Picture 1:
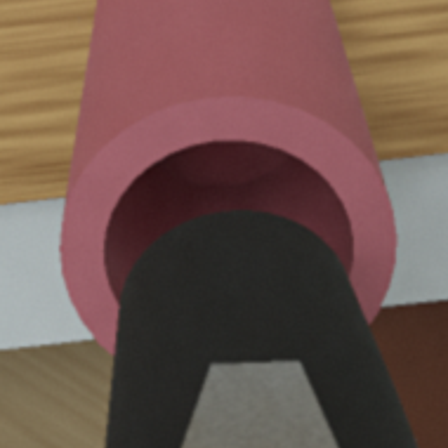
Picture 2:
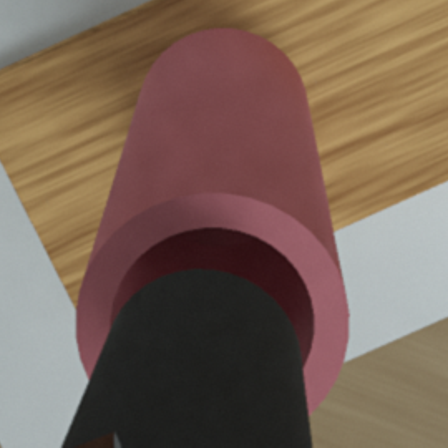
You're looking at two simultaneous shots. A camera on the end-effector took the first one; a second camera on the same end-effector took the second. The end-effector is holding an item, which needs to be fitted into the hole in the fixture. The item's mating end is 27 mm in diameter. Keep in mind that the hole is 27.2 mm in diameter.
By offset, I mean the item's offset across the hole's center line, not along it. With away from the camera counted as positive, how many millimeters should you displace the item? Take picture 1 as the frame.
-2 mm
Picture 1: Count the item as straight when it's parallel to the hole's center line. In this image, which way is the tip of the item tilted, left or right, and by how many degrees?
Left, 2.4 degrees
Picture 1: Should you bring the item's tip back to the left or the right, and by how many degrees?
The right, 2.4°
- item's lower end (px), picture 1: (236, 314)
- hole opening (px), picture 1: (229, 255)
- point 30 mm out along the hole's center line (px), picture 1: (240, 417)
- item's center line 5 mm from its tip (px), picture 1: (240, 341)
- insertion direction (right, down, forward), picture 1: [-0.04, -0.54, 0.84]
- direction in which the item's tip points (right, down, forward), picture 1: [-0.08, -0.56, 0.83]
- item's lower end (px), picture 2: (202, 363)
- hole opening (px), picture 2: (212, 325)
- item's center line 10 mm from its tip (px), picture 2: (195, 420)
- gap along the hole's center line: 10 mm
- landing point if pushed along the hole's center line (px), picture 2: (205, 316)
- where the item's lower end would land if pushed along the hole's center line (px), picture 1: (233, 267)
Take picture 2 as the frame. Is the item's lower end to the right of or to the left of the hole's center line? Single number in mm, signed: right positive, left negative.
-1
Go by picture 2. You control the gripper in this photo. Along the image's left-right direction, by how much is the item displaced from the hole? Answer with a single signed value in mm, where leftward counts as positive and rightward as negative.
+1 mm
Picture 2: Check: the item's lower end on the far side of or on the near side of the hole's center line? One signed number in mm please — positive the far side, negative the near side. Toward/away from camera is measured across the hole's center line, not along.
-1
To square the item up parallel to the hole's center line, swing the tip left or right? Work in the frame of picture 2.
left
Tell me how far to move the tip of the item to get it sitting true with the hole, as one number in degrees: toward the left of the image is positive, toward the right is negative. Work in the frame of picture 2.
2.7°
